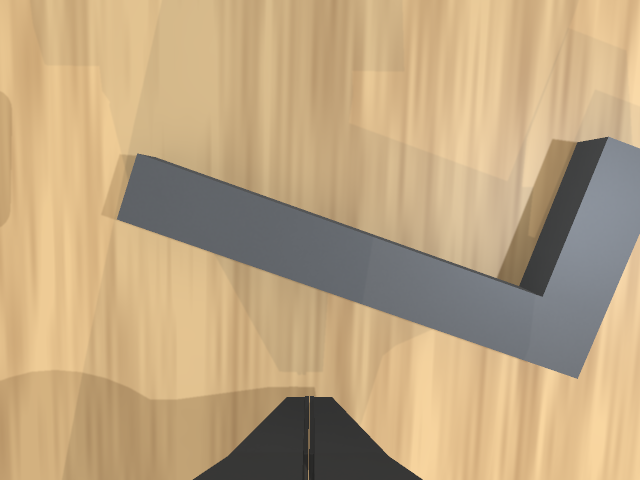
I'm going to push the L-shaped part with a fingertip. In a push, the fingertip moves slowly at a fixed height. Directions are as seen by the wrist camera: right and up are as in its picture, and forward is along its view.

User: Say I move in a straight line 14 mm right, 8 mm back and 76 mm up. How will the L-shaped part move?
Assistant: It slides, and turns clockwise by about 35° (seen from above).
